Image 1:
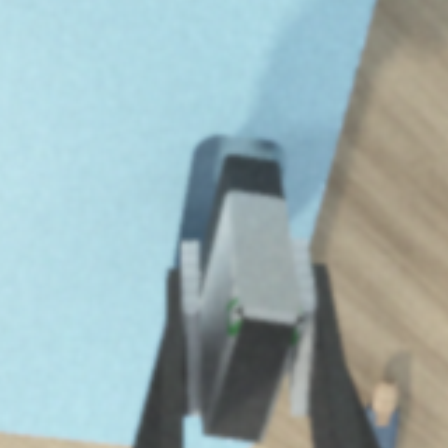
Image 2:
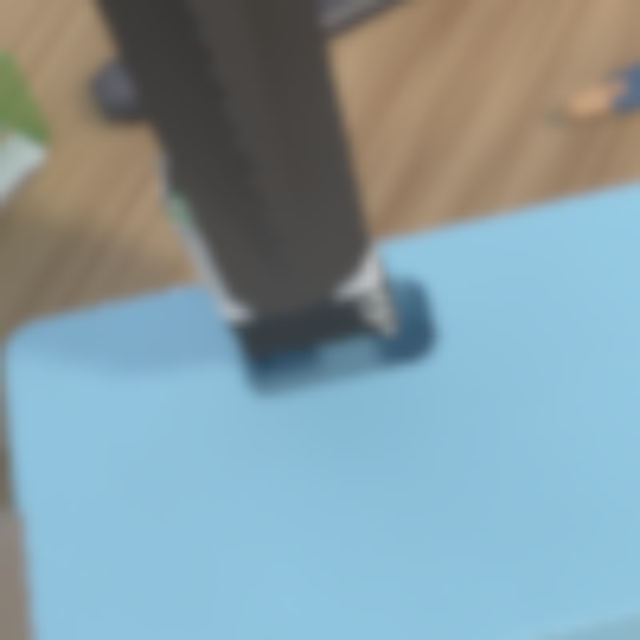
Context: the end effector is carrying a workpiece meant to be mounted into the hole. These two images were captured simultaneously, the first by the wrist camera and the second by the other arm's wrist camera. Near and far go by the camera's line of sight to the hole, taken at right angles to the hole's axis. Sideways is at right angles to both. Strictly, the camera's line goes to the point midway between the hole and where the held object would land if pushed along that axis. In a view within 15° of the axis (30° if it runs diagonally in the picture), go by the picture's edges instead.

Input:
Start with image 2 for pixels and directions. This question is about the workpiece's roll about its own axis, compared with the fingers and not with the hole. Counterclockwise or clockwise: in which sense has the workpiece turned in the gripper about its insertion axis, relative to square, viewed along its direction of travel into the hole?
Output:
Clockwise
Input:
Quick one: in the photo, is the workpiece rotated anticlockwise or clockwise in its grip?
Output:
It's rotated clockwise in its grip.
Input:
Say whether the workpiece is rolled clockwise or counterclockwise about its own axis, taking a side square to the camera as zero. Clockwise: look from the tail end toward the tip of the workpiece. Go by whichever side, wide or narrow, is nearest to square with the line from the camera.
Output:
clockwise
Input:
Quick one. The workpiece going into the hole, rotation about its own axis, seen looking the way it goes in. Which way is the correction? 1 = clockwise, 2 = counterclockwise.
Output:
2
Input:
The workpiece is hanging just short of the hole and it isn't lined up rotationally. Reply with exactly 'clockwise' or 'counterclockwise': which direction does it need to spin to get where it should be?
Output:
counterclockwise
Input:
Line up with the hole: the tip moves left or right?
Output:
right
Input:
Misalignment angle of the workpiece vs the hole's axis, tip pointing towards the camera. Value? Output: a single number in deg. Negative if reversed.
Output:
0
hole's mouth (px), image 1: (228, 214)
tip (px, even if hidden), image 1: (236, 216)
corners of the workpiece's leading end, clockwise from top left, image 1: (229, 155), (274, 162), (244, 272), (202, 266)
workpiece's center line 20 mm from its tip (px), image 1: (242, 289)
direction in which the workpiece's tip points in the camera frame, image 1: [0.07, -0.63, 0.77]
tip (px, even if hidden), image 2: (319, 322)
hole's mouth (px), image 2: (336, 335)
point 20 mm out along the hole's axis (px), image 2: (310, 259)
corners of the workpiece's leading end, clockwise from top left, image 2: (247, 316), (386, 286), (392, 327), (252, 358)
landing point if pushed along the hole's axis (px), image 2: (323, 333)
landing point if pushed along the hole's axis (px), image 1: (236, 205)
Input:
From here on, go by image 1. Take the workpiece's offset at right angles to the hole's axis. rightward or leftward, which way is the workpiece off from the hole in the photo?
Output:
rightward
